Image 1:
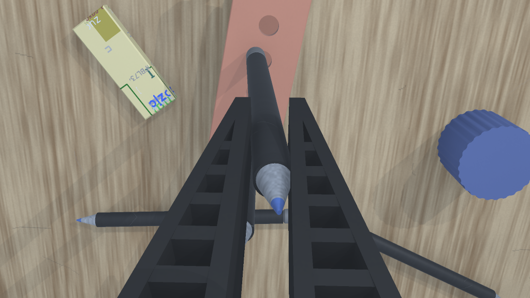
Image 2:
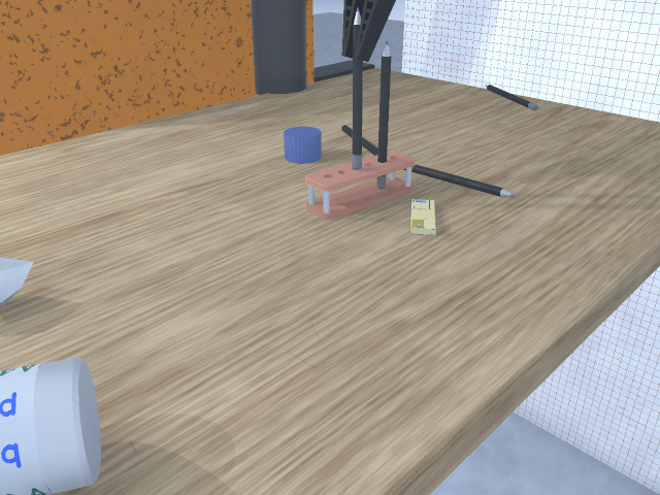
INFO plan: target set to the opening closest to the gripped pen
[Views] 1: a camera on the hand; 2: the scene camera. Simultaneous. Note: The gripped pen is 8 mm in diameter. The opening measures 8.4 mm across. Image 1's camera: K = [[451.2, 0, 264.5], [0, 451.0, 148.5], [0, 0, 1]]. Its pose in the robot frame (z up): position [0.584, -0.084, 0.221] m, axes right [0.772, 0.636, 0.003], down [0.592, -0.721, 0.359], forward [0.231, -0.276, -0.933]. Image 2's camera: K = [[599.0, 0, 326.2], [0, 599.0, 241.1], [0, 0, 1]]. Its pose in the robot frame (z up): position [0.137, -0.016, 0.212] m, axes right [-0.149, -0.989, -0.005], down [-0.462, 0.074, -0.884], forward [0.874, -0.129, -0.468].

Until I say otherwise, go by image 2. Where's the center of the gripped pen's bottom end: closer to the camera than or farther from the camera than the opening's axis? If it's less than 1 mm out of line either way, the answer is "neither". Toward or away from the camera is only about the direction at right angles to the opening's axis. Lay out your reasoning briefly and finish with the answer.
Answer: Leading end at (357, 168), opening at (356, 168)
Gap along the axis ≈ 1.2 mm
Pushed straight in, it lands at (357, 169)
Its miss has a component of 1.4 px closer to the camera
Scale that way ≈ 0.43 px/mm
Offset = 1.4 / 0.43 = 3.3 mm
Answer: closer
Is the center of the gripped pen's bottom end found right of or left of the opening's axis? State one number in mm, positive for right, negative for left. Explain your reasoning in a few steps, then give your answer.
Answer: Leading end at (357, 168), opening at (356, 168)
Gap along the axis ≈ 1.2 mm
Pushed straight in, it lands at (357, 169)
Its miss has a component of 0.9 px right
Scale that way ≈ 1.19 px/mm
Offset = 0.9 / 1.19 = 0.8 mm
Answer: +0.8
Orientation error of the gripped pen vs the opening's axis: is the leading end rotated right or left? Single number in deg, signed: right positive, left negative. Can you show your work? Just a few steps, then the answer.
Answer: Leading end at (357, 168)
50 mm back along its center line: (357, 108)
If it were straight, that would be at (358, 109)
The difference has a component of 0.8 px left
At about 1.25 px/mm, that's 0.8 / 1.25 = 0.6 mm
Its rear end leans asin(0.6 / 50) = 1° that way, so its leading end points right
Answer: +1
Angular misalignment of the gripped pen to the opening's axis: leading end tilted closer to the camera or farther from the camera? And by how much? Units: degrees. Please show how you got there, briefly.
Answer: If it were straight, the gripped pen would be seen about 69° from end-on
It's seen about 72° from end-on
Its rear end leans 72 - 69 = 3° farther from the camera, so its leading end points closer to the camera
Answer: 3 deg closer
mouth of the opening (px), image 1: (261, 60)
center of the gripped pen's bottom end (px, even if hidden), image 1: (255, 55)
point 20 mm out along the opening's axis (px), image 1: (261, 69)
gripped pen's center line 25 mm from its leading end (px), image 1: (257, 69)
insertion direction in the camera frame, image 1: [0.00, -0.36, 0.93]
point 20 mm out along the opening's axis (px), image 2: (356, 145)
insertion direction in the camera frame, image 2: [0.01, 0.88, 0.47]
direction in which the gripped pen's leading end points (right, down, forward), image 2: [0.02, 0.91, 0.42]
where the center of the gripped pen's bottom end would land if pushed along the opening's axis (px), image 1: (255, 55)
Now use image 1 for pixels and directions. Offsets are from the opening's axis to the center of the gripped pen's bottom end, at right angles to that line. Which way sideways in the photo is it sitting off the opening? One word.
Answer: left
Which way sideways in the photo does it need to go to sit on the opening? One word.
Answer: right
